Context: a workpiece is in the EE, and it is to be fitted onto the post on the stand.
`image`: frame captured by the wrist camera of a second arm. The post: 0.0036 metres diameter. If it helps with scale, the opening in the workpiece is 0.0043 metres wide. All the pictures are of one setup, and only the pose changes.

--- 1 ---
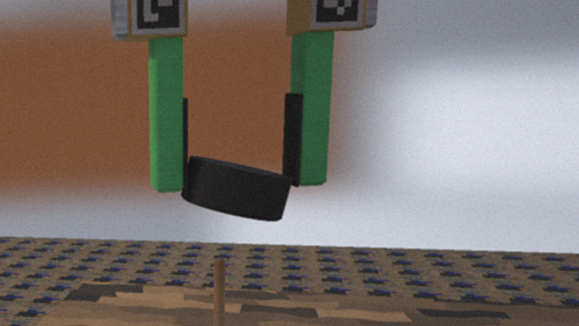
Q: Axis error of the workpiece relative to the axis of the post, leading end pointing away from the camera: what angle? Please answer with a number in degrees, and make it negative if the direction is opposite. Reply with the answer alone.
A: -3
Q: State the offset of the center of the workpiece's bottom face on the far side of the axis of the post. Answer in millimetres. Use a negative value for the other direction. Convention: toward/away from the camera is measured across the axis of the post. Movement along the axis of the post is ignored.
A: -1.9
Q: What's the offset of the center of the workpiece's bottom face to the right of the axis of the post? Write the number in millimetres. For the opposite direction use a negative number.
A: 3.1

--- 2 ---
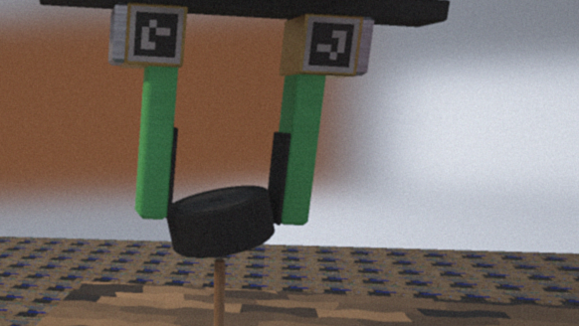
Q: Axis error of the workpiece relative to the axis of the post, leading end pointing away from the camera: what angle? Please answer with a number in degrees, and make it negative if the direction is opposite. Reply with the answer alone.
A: 4
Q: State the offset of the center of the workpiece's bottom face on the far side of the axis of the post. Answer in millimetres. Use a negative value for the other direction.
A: -3.7
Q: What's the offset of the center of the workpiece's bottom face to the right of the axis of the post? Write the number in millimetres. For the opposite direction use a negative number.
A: 1.1

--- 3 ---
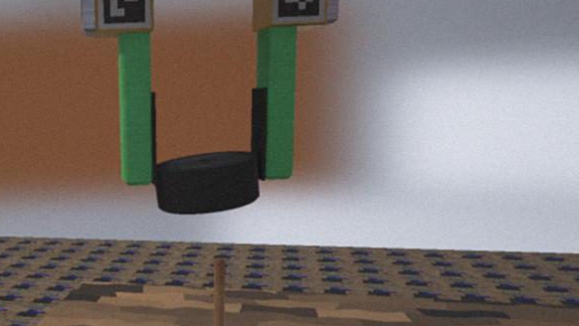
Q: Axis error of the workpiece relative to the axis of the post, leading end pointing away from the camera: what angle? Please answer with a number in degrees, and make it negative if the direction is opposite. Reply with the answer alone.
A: 3
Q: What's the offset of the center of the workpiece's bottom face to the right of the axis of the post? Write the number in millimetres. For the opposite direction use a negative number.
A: -3.8

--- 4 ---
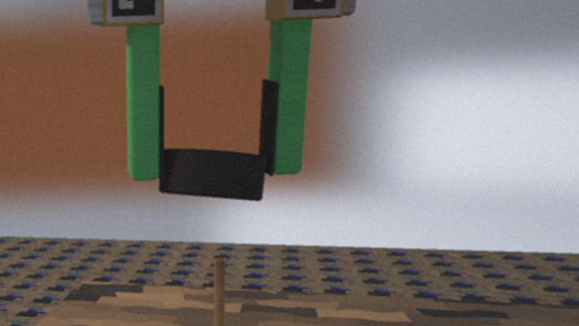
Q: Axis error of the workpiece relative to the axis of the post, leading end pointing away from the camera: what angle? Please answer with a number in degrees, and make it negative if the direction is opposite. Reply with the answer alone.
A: -10
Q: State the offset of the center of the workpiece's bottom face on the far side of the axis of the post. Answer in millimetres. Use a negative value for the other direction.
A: -3.6
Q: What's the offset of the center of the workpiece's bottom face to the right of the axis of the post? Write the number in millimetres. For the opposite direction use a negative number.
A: -3.4

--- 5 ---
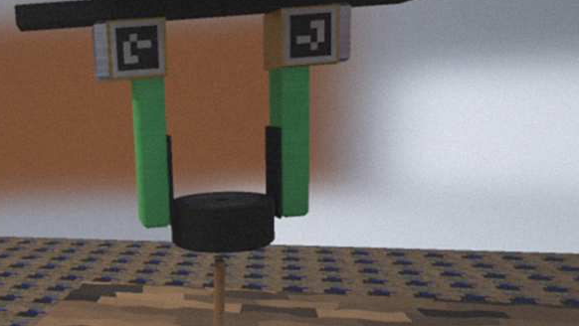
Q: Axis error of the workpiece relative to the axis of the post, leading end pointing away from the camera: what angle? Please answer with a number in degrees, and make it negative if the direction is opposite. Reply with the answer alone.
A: 0
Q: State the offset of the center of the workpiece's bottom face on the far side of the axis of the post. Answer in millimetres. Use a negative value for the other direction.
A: -2.2
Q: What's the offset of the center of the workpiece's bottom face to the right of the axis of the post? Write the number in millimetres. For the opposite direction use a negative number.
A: 0.8

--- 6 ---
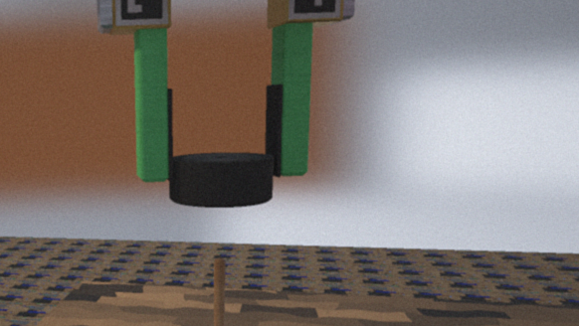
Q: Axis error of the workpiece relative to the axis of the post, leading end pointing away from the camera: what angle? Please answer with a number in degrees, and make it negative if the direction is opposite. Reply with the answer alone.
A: 0
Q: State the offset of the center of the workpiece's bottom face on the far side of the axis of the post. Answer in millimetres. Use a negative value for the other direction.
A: 0.0
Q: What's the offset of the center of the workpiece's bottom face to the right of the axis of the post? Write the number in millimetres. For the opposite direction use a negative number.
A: 0.0

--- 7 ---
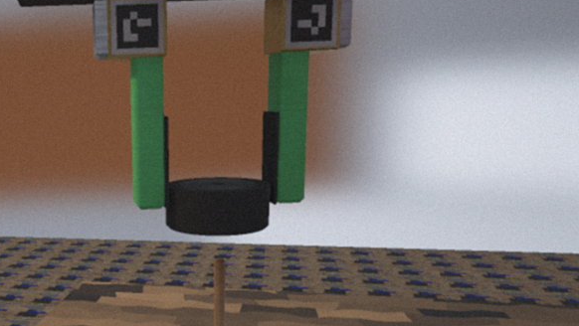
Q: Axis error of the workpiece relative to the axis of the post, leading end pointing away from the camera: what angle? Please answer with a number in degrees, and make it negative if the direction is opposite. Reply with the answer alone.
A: 0
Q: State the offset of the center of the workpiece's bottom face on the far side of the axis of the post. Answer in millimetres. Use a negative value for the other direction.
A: -2.5
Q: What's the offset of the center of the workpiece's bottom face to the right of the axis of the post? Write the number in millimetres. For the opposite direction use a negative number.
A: -1.1

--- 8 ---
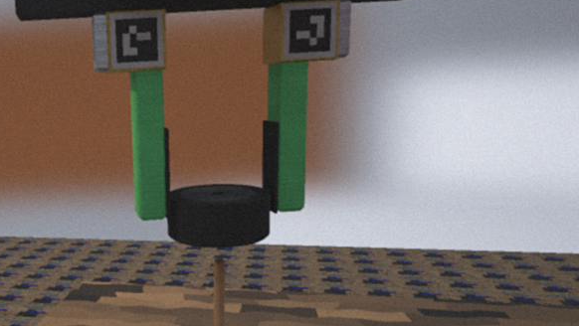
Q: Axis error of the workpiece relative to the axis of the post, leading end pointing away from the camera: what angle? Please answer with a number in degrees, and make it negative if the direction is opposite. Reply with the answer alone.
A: 3
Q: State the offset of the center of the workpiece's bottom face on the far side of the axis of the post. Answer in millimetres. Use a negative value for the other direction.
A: -0.9
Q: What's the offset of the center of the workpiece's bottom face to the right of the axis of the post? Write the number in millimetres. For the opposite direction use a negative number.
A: -0.6
